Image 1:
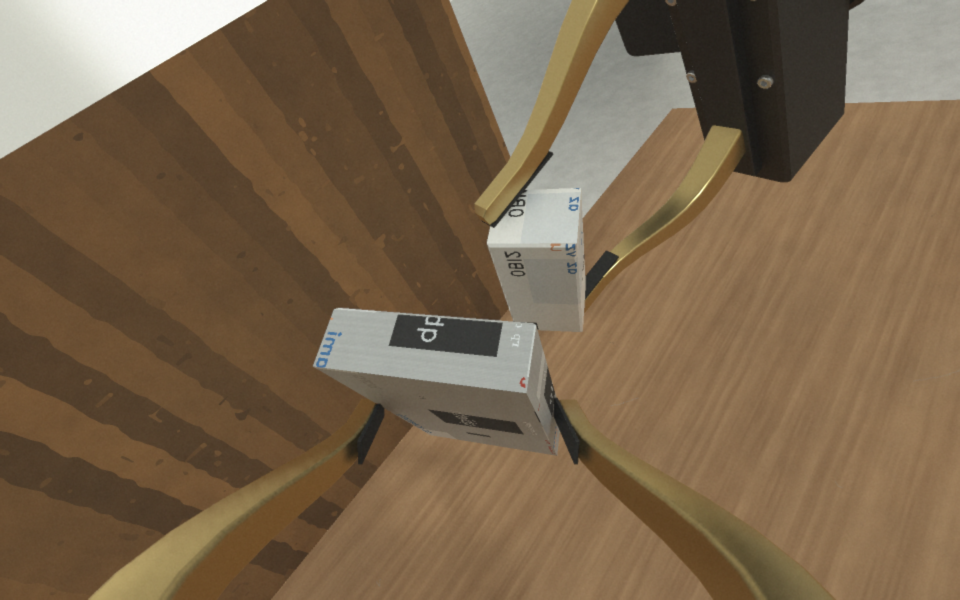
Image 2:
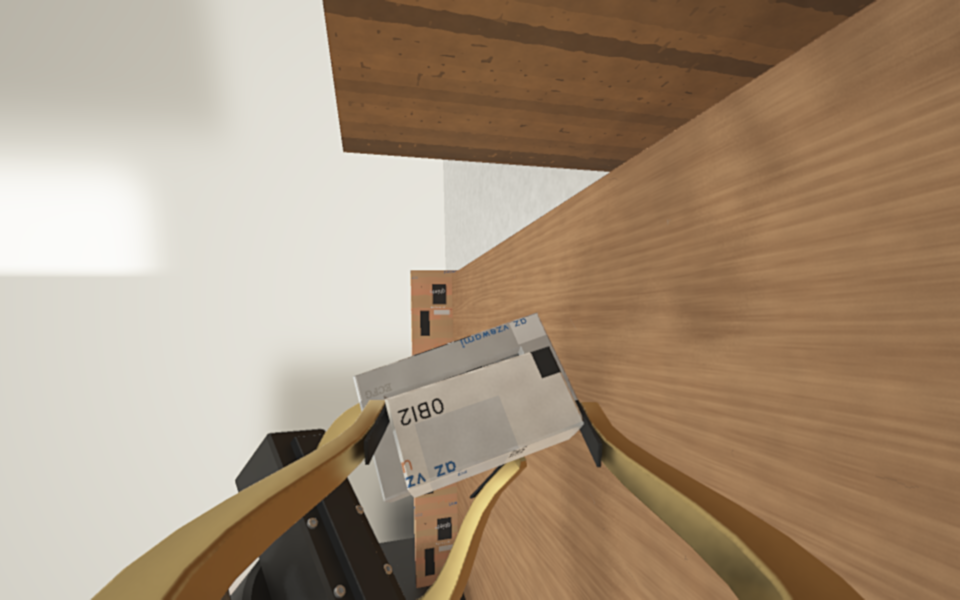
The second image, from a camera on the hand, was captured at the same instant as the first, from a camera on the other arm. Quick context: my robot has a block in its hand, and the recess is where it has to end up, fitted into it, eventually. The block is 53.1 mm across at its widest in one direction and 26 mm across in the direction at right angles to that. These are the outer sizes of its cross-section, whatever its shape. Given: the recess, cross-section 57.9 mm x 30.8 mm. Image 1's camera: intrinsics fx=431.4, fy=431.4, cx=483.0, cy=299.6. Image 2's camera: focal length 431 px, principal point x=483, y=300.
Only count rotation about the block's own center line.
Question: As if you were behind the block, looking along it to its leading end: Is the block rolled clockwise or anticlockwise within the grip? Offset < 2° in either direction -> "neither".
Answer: Anticlockwise
